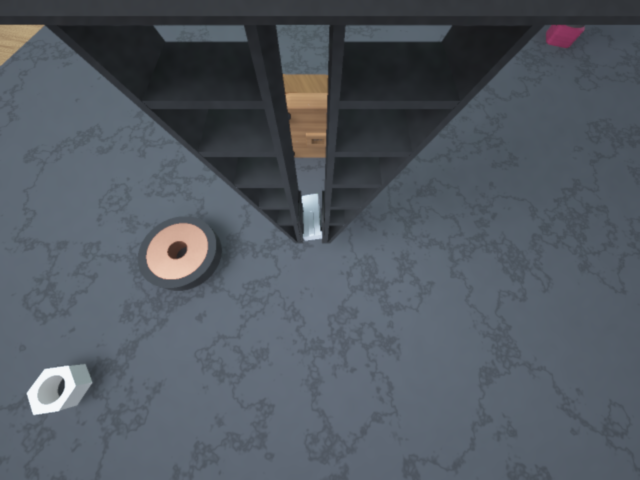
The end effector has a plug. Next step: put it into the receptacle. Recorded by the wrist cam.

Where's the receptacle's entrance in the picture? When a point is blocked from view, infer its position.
[318, 141]

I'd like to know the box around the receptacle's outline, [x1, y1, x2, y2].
[311, 139, 324, 144]

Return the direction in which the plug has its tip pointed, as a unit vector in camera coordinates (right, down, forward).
[-0.06, -0.93, 0.37]

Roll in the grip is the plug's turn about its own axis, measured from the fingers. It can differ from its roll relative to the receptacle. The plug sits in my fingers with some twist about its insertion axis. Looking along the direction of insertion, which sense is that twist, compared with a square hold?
Counterclockwise

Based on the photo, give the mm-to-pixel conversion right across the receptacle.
1.4

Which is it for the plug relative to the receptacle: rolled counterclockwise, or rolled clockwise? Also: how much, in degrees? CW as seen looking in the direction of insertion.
13 degrees counterclockwise

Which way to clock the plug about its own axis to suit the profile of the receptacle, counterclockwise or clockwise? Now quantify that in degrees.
13 degrees clockwise

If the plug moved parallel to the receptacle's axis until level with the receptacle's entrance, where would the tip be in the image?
[310, 132]

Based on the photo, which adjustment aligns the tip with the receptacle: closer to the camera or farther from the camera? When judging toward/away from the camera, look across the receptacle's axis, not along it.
farther

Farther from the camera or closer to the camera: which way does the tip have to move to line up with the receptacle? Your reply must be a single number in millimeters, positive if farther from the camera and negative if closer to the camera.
8.2

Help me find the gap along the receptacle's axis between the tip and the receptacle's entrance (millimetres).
49.6

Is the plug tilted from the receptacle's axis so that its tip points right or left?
left

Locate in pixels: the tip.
[310, 196]

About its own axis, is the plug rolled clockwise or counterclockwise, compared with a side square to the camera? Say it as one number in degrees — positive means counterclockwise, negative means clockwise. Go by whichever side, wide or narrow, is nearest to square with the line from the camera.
12

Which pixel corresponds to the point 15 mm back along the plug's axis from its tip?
[312, 219]

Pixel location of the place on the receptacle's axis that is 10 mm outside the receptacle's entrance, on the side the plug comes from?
[318, 153]
